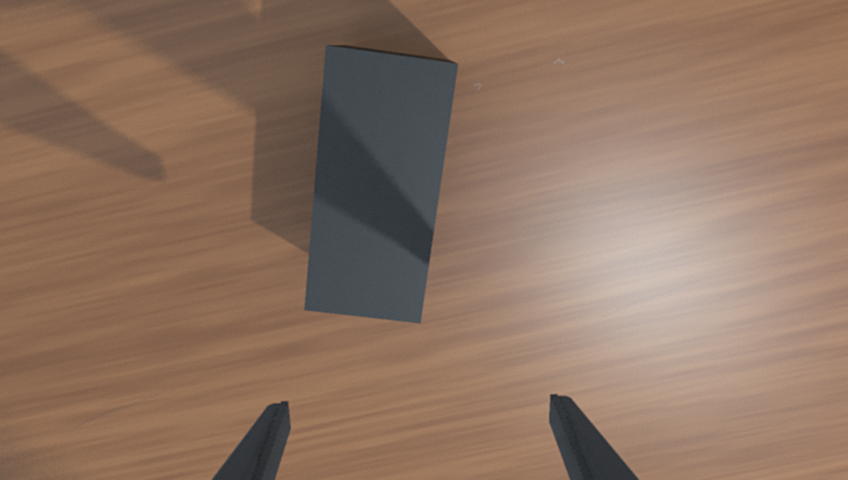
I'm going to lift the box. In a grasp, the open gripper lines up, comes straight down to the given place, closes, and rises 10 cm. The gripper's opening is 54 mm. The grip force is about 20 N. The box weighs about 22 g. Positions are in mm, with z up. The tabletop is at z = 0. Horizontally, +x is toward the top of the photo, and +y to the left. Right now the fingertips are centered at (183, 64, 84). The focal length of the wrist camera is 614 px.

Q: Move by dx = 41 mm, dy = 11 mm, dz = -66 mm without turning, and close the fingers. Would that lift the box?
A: Yes

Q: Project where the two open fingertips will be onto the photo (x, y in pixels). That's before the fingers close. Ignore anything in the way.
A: (286, 161) and (473, 158)
